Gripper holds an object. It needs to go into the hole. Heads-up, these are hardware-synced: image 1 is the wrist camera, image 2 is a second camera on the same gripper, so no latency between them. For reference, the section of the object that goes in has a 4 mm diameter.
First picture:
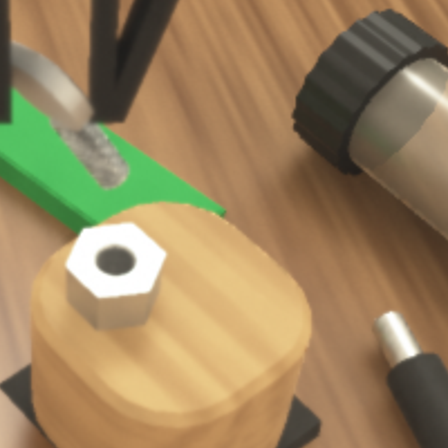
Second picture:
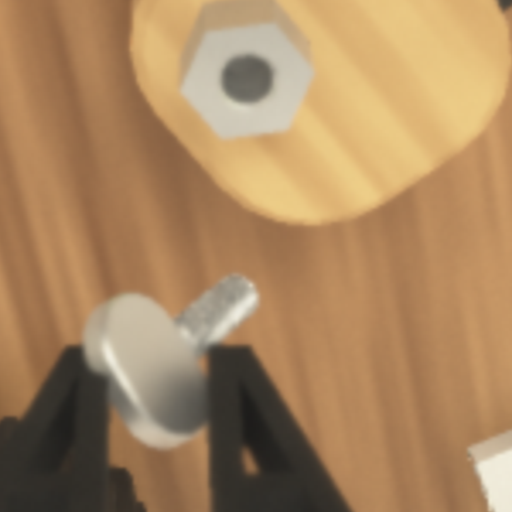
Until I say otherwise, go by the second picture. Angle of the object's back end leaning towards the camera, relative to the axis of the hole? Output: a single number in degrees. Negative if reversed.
6
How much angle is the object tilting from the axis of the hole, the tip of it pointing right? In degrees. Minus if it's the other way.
31
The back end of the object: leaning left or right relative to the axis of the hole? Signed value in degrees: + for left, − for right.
31
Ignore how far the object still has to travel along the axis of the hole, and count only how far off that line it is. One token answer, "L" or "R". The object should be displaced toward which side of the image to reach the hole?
R
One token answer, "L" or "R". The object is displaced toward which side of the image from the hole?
L
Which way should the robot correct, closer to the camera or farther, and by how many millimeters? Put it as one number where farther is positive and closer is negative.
-8.6 mm
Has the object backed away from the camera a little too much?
Yes
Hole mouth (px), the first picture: x=115, y=259
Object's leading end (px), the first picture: x=114, y=175
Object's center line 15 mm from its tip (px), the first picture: x=43, y=85
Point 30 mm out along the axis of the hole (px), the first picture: x=127, y=87
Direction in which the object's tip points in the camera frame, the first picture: [0.52, 0.51, 0.69]
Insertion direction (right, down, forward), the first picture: [0.00, 0.57, 0.82]
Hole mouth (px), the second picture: x=247, y=81
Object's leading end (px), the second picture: x=239, y=294
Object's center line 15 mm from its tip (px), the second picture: x=149, y=369
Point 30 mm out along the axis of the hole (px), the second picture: x=262, y=231
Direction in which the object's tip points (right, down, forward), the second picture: [0.52, -0.41, 0.75]
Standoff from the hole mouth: 25.2 mm
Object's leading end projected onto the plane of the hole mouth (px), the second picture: x=229, y=164
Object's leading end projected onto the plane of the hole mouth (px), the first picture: x=106, y=313
